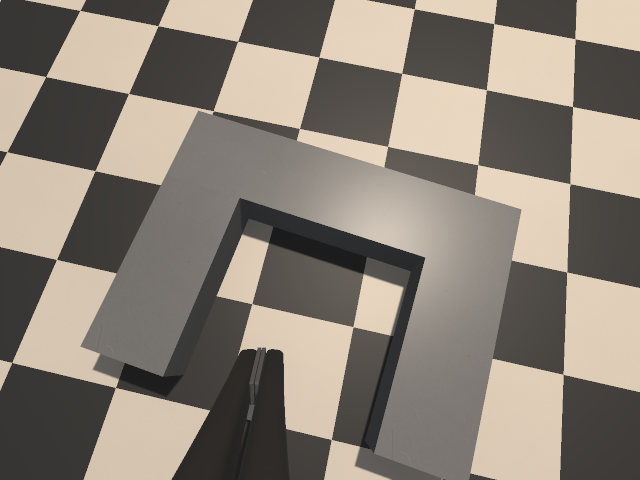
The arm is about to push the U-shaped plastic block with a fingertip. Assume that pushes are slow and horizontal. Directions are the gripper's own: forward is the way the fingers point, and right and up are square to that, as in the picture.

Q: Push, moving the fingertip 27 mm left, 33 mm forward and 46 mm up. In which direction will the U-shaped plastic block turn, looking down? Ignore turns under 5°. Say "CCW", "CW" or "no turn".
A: CW
